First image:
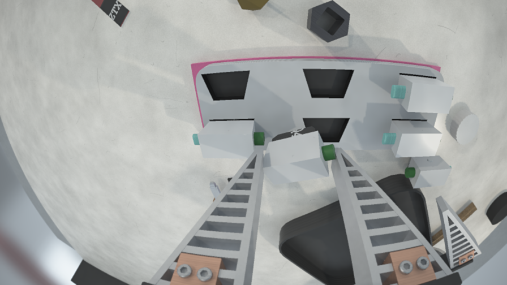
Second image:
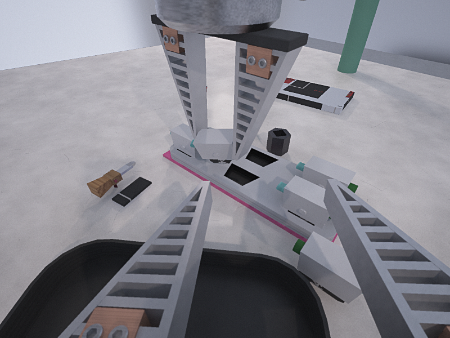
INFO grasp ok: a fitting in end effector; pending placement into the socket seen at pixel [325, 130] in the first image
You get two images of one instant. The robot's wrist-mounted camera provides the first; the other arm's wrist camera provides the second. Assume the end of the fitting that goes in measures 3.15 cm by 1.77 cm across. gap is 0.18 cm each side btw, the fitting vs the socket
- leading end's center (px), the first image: (298, 137)
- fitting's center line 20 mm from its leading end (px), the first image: (296, 159)
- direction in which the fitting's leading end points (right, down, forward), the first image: [0.18, -0.72, 0.67]
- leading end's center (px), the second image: (223, 158)
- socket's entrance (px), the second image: (239, 175)
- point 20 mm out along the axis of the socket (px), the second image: (239, 159)
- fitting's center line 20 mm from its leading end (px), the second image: (218, 144)
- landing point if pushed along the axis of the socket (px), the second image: (223, 166)
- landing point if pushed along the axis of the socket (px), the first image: (297, 129)
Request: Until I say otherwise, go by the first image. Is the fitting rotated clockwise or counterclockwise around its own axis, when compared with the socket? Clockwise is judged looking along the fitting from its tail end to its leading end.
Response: counterclockwise
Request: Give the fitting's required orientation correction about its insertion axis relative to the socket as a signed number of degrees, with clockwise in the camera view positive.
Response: 22.5°
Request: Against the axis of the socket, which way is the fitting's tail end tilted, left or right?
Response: left
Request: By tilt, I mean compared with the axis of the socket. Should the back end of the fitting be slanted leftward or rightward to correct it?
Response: It should be slanted rightward.
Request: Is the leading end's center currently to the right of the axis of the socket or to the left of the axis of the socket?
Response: left
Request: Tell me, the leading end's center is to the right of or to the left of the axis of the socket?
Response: left
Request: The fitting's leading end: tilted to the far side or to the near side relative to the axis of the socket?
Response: near side
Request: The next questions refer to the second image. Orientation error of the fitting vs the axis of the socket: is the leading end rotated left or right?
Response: right
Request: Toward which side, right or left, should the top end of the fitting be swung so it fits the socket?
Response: right
